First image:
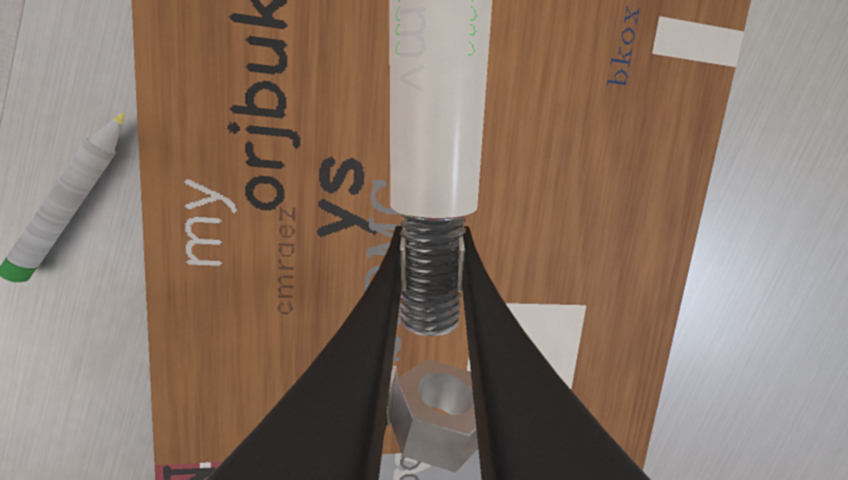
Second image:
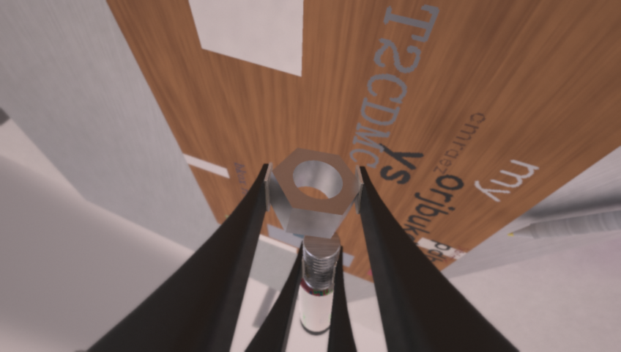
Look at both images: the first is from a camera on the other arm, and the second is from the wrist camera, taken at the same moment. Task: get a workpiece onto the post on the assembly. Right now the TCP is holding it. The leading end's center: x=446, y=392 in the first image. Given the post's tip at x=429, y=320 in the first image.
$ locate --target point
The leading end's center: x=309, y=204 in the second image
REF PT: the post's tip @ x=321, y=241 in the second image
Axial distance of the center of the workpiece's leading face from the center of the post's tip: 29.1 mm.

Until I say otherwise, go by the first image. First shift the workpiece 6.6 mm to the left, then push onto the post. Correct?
No. Swing the workpiece's back end 11 deg to the right, pivoting on its leading end. Then make that move, and slide it straight on.
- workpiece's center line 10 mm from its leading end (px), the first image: x=439, y=413
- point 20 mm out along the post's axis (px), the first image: x=428, y=371
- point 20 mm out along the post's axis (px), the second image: x=323, y=218
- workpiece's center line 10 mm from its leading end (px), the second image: x=314, y=189
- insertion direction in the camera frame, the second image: [-0.01, 0.68, 0.74]
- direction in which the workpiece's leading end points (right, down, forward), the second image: [-0.21, 0.66, 0.73]
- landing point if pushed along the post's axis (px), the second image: x=308, y=239
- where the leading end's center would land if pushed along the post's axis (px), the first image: x=449, y=321
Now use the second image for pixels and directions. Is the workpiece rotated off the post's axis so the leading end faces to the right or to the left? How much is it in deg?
left, 12 deg
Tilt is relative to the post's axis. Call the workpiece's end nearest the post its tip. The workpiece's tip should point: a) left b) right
b
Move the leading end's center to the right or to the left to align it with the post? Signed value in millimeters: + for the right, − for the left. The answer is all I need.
+6.6
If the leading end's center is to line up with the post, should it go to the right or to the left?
right
